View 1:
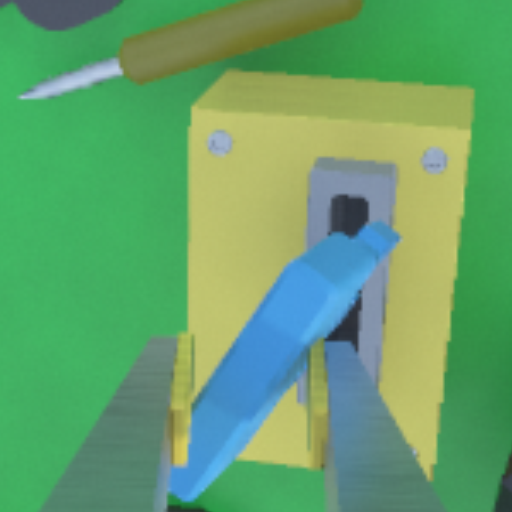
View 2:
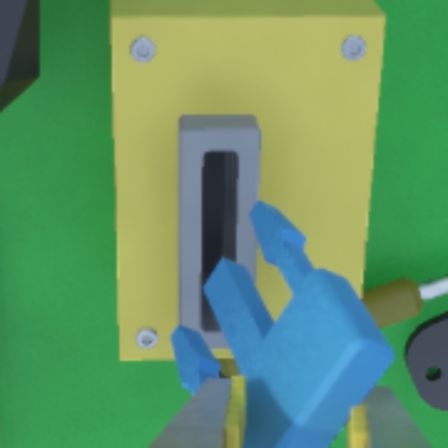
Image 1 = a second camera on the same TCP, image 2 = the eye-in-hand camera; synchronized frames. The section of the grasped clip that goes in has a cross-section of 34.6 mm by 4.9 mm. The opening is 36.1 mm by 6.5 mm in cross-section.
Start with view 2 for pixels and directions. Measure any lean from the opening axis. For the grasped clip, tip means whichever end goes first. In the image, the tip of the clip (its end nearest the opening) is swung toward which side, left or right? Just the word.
left
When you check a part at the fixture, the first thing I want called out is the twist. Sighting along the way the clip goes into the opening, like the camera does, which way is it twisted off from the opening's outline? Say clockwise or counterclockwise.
clockwise
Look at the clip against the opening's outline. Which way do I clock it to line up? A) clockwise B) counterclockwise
B
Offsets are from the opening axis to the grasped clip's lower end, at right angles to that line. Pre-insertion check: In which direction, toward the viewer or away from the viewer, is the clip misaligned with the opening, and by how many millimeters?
Away from the viewer, 2.3 mm
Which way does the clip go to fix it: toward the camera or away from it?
Toward the camera, 2.3 mm.
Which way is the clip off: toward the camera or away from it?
Away from the camera, 2.3 mm.
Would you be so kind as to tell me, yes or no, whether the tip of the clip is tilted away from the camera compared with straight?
No
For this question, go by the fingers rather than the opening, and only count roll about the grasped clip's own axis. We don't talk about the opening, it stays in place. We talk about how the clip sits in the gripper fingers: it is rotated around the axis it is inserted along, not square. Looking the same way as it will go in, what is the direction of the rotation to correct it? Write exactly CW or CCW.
CCW
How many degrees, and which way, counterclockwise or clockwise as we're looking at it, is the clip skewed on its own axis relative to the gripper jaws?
32 degrees clockwise
